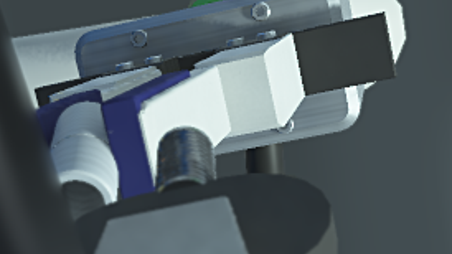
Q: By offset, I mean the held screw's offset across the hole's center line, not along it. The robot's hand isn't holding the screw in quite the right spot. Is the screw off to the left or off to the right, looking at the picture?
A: It's off to the right.
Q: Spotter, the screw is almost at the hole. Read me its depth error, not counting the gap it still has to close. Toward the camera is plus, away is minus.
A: +13.2 mm
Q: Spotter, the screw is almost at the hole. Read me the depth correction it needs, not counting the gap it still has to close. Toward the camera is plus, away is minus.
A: -13.2 mm
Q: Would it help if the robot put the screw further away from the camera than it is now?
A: Yes
